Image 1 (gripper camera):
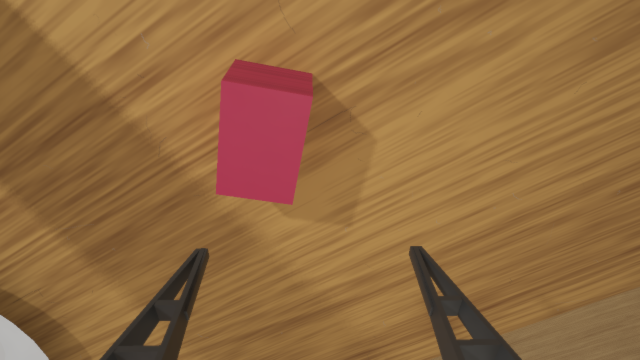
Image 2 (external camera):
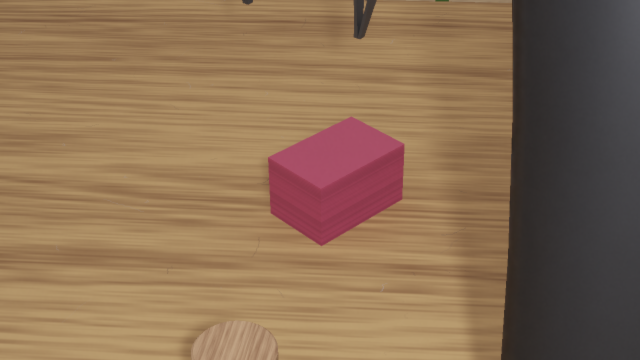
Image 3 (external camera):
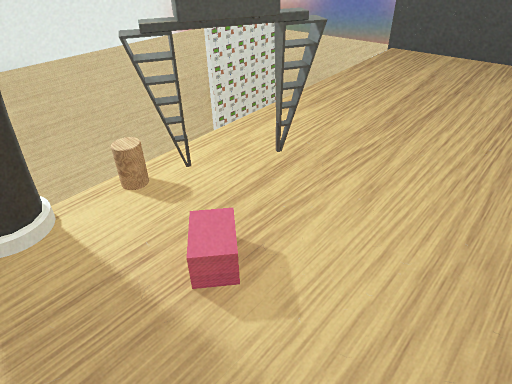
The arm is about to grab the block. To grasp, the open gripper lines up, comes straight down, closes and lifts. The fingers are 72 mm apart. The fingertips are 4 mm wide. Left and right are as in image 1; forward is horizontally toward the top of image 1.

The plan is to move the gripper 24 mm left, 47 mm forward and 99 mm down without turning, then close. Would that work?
No.

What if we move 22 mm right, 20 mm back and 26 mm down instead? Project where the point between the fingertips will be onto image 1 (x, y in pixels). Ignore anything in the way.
(358, 242)

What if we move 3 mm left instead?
(300, 251)

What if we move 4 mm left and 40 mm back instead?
(302, 321)

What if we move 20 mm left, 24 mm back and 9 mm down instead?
(262, 278)
